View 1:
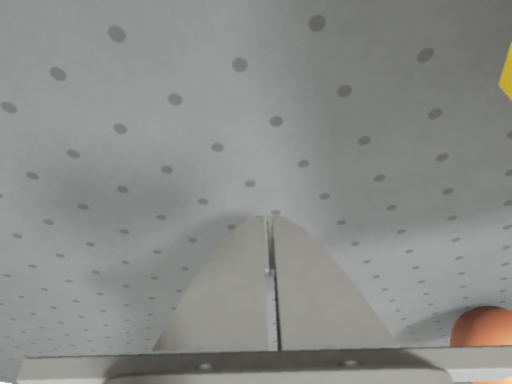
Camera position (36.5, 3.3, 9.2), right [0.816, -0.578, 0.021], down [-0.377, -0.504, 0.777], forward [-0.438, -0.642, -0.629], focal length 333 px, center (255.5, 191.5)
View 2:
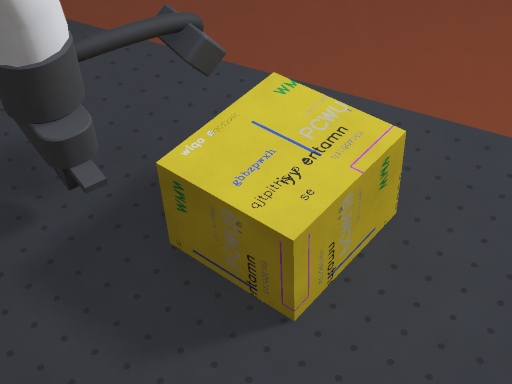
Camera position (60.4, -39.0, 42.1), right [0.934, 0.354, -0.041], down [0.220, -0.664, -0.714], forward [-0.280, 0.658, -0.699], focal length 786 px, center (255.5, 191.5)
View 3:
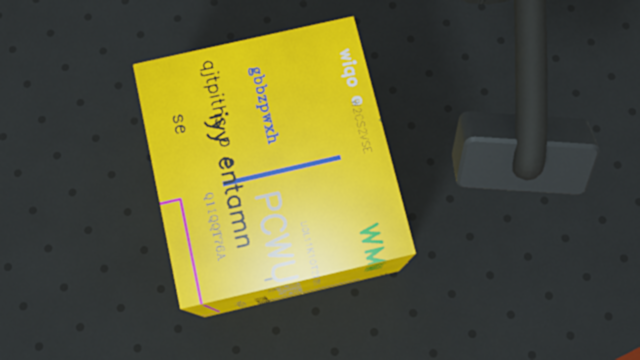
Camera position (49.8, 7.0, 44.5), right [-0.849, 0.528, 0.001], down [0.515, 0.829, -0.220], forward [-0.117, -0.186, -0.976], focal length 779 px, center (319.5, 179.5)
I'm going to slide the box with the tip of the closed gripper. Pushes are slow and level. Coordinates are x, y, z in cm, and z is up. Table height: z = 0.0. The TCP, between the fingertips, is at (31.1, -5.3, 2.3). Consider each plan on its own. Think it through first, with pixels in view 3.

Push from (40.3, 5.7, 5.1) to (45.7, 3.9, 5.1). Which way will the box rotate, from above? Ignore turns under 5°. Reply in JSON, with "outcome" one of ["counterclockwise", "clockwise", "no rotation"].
Center of mass: (275, 174)
Path: (463, 232) to (354, 258)
Looking along the push, its line passes 5.4 cm left of the center of mass.
Pushing on the left turns it clockwise.
Answer: {"outcome": "clockwise"}

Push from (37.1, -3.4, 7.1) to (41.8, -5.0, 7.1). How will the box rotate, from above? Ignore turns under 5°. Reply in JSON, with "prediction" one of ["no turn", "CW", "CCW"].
Center of mass: (275, 174)
Path: (421, 43) to (327, 64)
Looking along the push, its line passes 4.2 cm right of the center of mass.
Pushing on the right turns it counterclockwise.
Answer: {"prediction": "CCW"}
